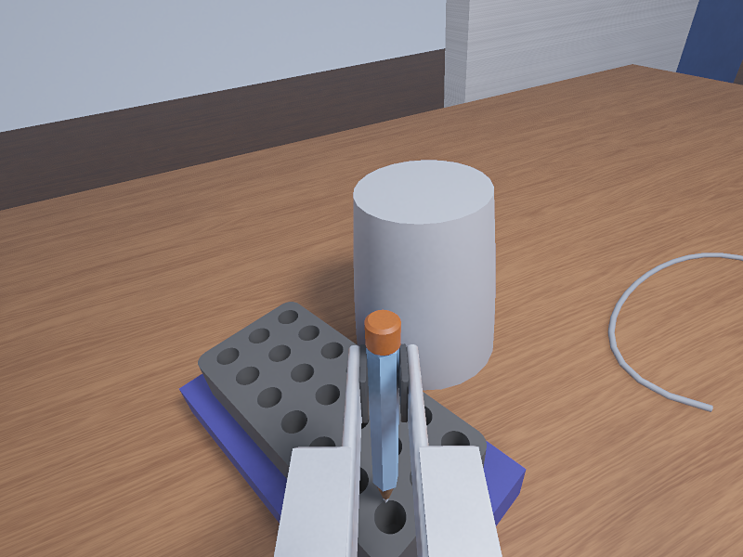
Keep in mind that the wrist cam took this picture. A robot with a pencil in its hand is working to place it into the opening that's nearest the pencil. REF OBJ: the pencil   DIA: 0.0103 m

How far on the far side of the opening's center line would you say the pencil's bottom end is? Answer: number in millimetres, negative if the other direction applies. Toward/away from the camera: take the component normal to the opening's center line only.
5.7
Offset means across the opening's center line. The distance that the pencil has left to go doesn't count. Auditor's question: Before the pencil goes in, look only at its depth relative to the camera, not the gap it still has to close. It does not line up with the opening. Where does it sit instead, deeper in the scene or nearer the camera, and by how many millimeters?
Deeper in the scene, 5.7 mm
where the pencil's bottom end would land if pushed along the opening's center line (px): [386, 502]
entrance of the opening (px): [390, 516]
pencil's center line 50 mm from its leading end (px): [384, 427]
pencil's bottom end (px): [386, 501]
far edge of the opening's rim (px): [387, 500]
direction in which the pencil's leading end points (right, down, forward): [0.03, 0.81, 0.58]
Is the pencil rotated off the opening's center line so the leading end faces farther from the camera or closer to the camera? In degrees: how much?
closer, 2°
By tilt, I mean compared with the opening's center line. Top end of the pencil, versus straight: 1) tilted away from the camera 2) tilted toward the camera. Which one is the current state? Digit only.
1
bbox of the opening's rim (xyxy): [374, 500, 406, 534]
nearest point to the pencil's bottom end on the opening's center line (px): [389, 515]
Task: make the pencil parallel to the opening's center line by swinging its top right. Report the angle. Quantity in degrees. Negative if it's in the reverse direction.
-3
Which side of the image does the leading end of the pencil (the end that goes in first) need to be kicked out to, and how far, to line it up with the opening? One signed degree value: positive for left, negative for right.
-3°
